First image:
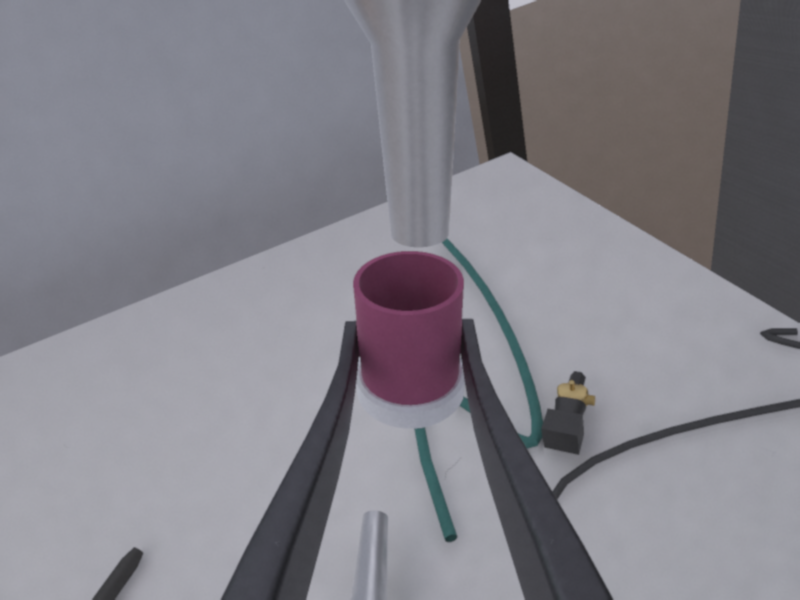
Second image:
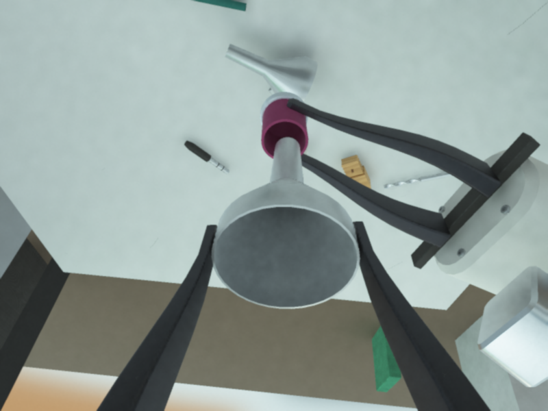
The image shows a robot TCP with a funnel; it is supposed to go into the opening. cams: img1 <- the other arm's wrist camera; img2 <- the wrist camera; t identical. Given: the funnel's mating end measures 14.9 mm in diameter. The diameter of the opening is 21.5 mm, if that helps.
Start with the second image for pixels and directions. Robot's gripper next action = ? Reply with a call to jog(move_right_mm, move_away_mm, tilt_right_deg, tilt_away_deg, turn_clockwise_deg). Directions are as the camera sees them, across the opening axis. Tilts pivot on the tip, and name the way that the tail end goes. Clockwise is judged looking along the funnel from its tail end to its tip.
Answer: jog(-1.2, 2.3, 2, 0, 0)
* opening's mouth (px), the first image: (408, 280)
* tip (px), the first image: (419, 232)
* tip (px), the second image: (287, 148)
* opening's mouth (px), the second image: (284, 141)
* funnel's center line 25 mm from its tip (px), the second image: (286, 177)
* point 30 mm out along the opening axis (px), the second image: (285, 173)
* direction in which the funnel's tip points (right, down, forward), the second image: [0.05, -0.60, 0.80]
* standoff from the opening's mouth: 11.8 mm
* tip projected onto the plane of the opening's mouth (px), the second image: (286, 137)
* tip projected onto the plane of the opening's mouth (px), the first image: (420, 280)

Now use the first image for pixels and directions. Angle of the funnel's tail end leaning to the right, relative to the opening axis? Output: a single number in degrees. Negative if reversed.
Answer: -1

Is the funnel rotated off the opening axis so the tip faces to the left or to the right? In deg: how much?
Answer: 1° right
